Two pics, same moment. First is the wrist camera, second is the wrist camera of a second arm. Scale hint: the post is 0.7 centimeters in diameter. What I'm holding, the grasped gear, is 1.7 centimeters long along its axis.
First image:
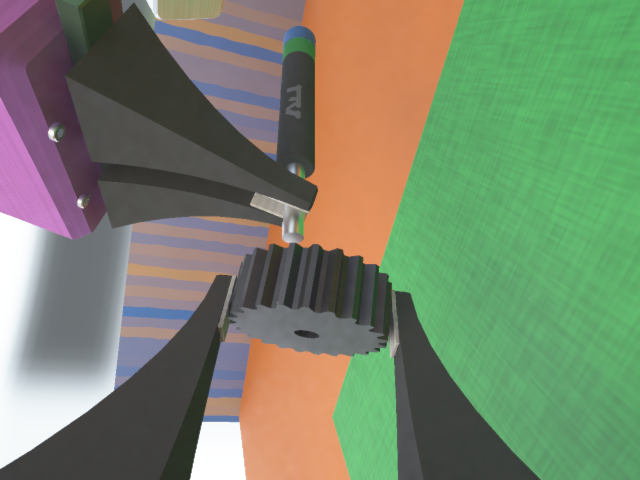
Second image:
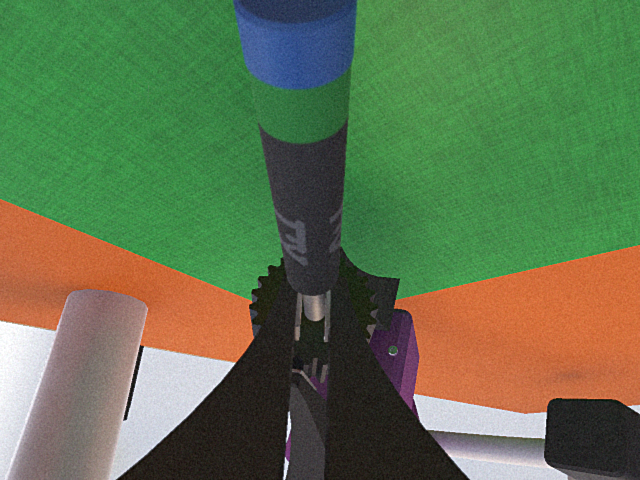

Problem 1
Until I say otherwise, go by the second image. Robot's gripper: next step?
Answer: Swing the grasped gear's back end 5 degrees to the right and 7 degrees further from the camera, pivoting on its leading end. Shift the grasped gear 7.9 mm nearer to the camera. Then push it straight on.

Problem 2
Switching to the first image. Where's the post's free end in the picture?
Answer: (293, 237)

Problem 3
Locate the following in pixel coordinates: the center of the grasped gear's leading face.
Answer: (315, 279)

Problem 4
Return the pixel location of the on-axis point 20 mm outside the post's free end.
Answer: (291, 296)

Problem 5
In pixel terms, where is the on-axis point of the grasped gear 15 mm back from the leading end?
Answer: (308, 326)

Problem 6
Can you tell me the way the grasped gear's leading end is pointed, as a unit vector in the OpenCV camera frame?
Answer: [0.14, -0.87, 0.48]

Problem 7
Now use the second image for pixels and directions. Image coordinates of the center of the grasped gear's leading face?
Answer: (314, 302)

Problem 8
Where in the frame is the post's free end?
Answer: (315, 310)

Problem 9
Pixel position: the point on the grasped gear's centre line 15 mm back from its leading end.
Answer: (312, 321)

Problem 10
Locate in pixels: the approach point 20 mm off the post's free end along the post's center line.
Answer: (316, 330)

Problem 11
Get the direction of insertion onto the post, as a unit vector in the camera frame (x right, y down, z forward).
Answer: [-0.01, -0.50, -0.86]

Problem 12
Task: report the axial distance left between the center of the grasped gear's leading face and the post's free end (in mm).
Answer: 13.1 mm

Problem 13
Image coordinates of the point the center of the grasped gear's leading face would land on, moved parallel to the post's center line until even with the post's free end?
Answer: (313, 288)

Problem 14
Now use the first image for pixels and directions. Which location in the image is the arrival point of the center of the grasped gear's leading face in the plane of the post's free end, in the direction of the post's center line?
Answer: (315, 242)

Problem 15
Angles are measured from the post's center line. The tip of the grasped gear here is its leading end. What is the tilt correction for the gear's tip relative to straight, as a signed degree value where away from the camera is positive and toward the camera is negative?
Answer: +2°

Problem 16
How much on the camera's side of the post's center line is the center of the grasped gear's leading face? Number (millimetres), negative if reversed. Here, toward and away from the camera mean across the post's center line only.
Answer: -2.9

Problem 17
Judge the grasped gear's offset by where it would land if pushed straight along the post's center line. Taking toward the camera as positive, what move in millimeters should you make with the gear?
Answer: 2.9 mm
